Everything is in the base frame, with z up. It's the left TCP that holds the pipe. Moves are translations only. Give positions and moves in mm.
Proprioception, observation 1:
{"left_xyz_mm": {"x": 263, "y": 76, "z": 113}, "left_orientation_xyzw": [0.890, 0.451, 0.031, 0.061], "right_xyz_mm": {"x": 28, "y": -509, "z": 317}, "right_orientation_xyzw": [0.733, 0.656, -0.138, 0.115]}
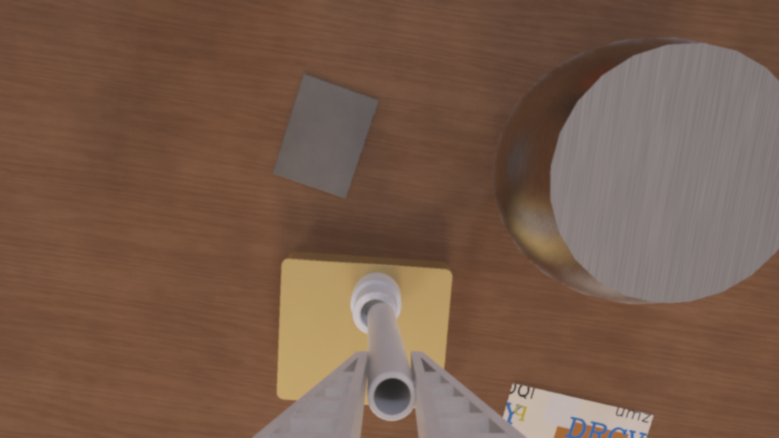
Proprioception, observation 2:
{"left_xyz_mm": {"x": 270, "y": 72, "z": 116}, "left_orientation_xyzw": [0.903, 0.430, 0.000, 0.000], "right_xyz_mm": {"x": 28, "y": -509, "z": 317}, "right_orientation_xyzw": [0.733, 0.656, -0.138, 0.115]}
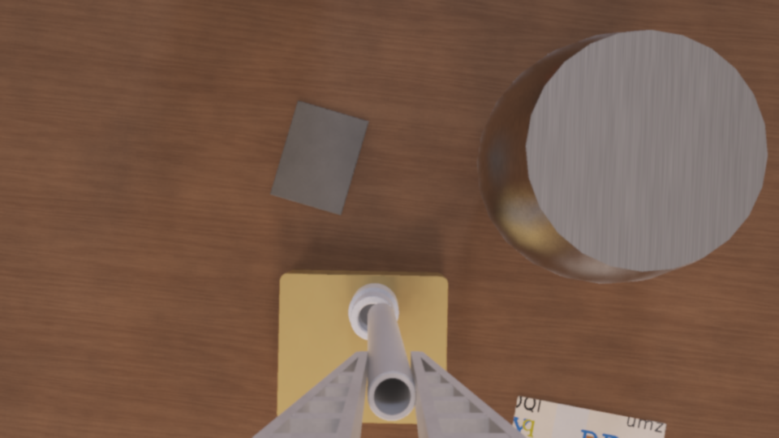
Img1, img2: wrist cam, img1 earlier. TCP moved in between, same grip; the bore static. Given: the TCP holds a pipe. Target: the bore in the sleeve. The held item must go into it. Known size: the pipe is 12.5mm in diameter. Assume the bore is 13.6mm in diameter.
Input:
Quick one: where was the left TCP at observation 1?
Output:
{"x": 263, "y": 76, "z": 113}
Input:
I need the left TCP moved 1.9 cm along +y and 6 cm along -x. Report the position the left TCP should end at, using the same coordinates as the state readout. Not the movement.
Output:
{"x": 210, "y": 91, "z": 116}
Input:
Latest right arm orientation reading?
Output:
[0.733, 0.656, -0.138, 0.115]
